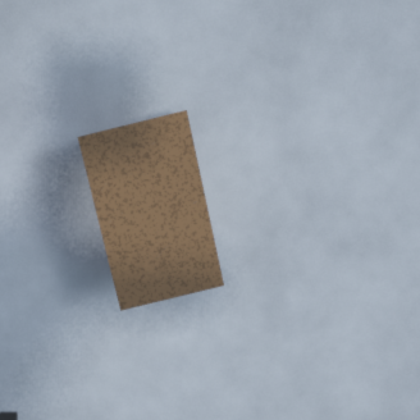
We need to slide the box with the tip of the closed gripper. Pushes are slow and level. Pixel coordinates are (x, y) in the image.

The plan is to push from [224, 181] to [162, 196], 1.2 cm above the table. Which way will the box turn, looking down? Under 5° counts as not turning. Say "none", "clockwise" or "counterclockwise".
none
